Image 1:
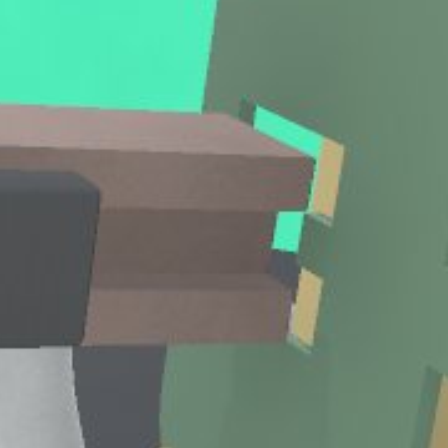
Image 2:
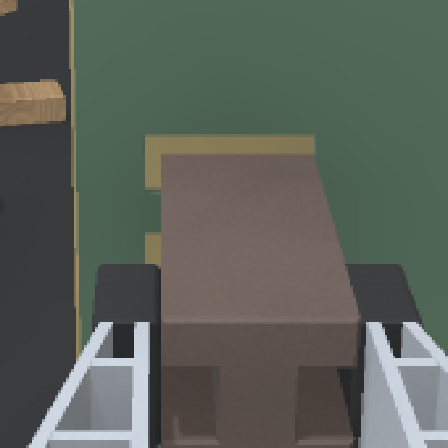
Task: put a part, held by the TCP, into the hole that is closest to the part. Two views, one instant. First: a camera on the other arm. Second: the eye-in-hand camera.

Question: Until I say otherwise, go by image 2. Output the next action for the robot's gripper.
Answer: It's lined up and straight, so push it straight in.
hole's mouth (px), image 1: [274, 223]
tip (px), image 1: [257, 225]
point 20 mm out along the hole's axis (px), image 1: [138, 221]
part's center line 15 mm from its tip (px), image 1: [155, 222]
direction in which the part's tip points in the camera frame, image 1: [0.91, 0.01, 0.41]
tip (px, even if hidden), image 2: [235, 222]
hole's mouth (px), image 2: [228, 214]
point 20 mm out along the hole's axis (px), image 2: [235, 271]
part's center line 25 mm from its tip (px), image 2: [244, 297]
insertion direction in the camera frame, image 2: [0.00, -0.32, 0.95]
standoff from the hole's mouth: 3.0 mm
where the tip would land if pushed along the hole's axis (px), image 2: [234, 214]
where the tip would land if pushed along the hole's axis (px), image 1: [277, 225]
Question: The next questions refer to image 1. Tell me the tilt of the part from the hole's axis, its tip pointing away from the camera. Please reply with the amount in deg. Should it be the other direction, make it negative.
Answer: 0
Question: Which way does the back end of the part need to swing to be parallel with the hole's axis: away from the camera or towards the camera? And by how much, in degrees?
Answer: 0°
